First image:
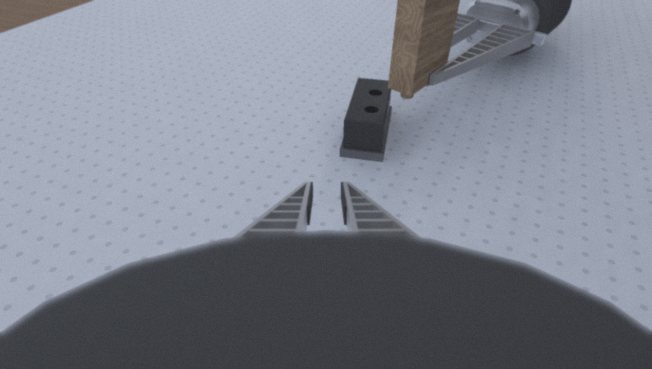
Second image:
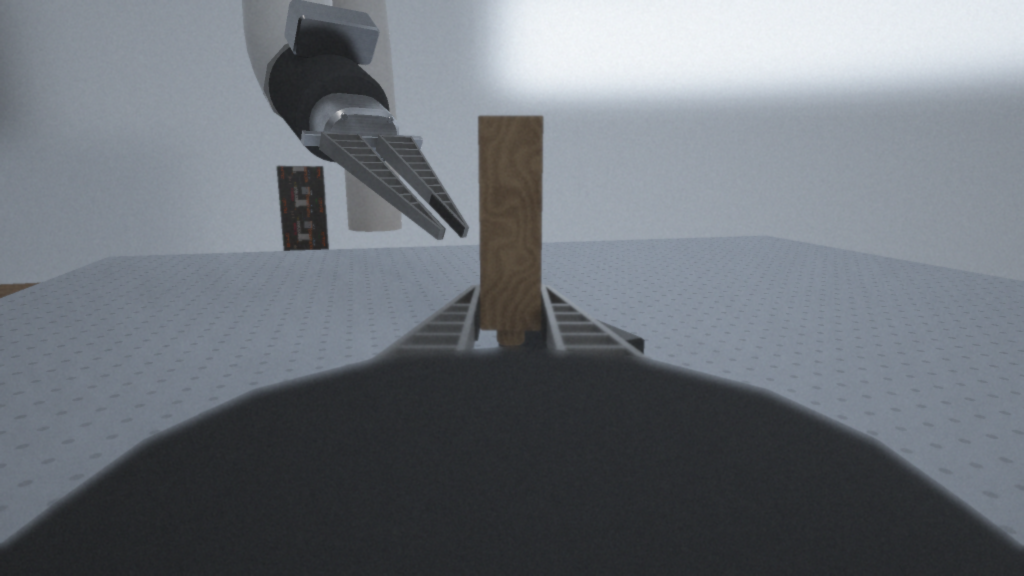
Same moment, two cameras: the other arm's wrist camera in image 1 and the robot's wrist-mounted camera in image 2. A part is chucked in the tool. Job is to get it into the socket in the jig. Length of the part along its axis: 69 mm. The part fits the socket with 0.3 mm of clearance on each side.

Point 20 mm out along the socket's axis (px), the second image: [555, 269]
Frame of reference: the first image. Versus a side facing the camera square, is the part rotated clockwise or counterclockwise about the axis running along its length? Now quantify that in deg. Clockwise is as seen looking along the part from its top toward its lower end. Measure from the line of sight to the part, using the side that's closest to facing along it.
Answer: 27° clockwise
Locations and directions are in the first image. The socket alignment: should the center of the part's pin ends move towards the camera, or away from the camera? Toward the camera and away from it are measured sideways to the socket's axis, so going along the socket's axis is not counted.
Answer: Towards
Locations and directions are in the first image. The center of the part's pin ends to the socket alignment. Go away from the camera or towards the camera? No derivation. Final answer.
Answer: Towards
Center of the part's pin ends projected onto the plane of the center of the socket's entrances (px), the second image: [510, 340]
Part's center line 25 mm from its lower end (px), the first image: [421, 55]
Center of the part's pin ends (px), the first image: [415, 90]
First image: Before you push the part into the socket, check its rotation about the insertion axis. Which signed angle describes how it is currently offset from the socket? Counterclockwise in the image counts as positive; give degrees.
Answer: -28°
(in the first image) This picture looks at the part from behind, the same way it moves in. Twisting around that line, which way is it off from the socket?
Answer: Clockwise.
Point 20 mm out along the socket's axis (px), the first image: [375, 73]
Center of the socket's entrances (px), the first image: [373, 100]
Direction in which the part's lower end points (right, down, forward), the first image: [-0.01, 0.77, 0.64]
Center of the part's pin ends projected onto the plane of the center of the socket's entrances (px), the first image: [415, 94]
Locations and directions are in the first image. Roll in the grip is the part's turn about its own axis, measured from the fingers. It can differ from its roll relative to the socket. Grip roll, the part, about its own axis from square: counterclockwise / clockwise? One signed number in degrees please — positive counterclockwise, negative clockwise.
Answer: 0
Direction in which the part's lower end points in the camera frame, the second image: [0.00, 0.97, 0.23]
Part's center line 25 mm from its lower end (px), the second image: [510, 259]
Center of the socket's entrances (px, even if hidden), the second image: [554, 319]
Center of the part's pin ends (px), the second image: [510, 331]
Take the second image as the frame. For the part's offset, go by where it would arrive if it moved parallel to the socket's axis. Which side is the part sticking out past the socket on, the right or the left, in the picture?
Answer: left
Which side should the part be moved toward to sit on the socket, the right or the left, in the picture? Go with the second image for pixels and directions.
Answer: right
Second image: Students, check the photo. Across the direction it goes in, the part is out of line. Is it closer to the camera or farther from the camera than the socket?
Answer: Closer
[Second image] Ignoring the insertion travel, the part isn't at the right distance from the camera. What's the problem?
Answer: It's too close to the camera.
